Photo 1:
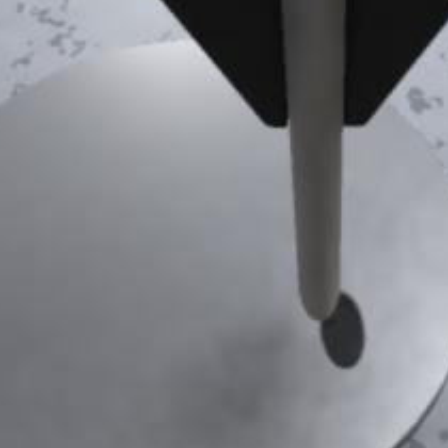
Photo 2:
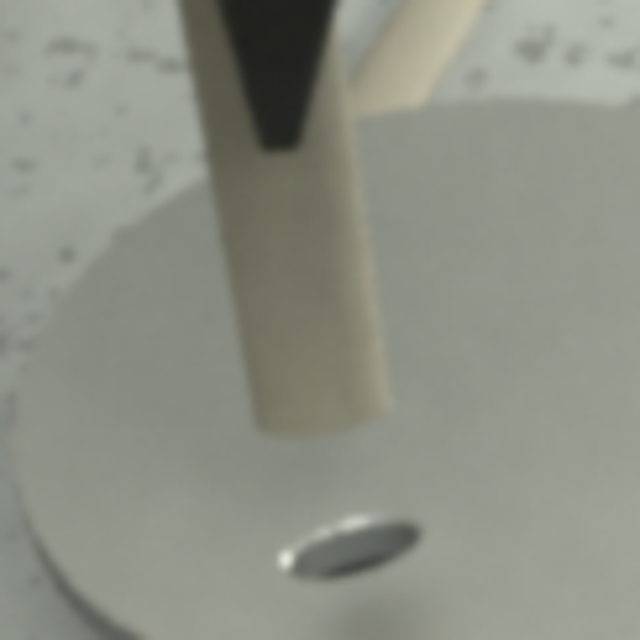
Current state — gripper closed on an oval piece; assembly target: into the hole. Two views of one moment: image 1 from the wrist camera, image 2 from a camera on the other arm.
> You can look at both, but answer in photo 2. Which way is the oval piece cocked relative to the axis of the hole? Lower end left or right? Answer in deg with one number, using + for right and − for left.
-3

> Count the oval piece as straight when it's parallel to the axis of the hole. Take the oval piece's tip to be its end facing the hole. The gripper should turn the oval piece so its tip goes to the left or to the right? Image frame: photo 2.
So the tip goes to the right.

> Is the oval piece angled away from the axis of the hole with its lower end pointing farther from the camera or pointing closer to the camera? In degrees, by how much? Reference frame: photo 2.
Closer, 1°

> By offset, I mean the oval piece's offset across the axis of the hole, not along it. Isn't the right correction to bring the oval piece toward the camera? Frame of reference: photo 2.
Yes

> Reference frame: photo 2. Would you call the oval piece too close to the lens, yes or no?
No

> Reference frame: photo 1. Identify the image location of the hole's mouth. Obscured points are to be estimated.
[342, 328]

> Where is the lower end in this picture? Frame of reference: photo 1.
[319, 285]

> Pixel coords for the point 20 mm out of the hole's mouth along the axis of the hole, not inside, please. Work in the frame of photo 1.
[345, 274]

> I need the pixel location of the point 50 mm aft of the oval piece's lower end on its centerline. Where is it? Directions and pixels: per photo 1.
[314, 61]

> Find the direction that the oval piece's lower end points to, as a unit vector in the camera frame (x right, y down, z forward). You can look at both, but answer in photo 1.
[-0.01, 0.50, 0.87]

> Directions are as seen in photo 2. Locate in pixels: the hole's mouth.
[352, 548]

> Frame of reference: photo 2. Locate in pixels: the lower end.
[324, 420]

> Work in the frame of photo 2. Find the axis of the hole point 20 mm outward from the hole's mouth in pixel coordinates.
[324, 421]

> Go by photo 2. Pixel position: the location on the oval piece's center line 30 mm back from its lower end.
[289, 204]

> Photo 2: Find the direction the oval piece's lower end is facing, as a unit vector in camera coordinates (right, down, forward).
[0.07, 0.75, 0.66]

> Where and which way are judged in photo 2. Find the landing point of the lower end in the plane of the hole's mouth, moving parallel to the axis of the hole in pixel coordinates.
[347, 522]

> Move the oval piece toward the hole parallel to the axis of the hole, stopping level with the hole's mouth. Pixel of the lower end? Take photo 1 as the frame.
[318, 328]

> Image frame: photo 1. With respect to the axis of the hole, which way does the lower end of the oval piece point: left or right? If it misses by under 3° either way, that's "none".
none
